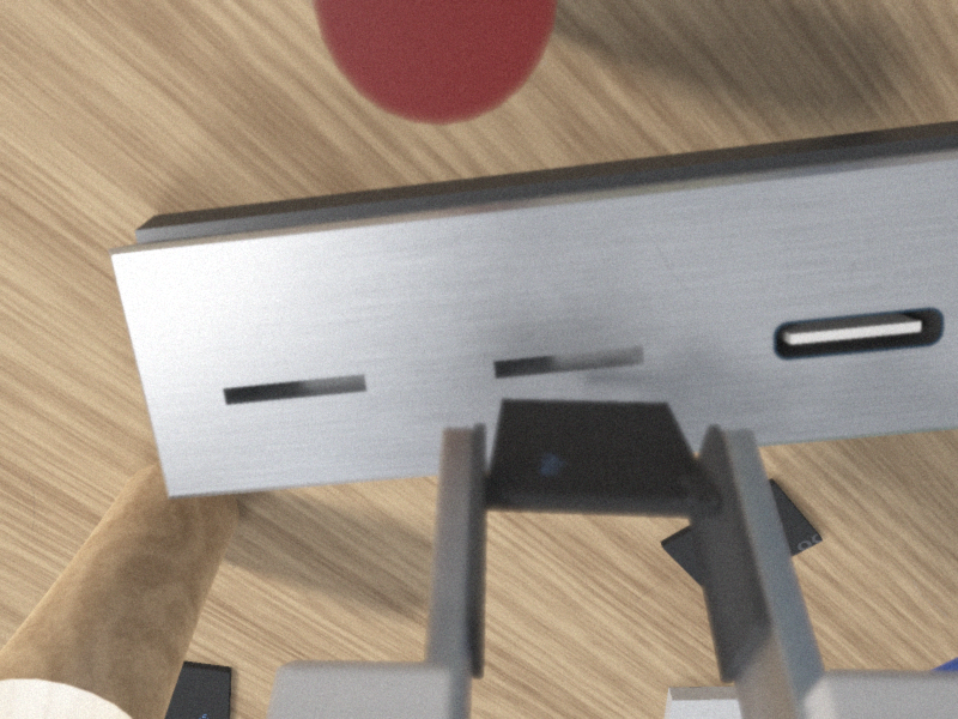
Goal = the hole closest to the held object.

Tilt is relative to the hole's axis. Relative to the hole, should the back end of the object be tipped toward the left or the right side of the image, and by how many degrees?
Toward the right side, 3 degrees
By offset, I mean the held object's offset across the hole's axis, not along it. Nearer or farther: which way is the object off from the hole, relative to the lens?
Farther
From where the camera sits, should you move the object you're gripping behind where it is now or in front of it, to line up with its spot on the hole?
In front
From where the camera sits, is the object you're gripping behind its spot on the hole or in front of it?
Behind
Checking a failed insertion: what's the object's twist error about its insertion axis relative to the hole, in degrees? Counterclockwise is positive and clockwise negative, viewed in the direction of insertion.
-6°
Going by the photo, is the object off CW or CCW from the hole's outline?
It's off 6° CW.
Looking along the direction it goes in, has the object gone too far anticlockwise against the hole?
No
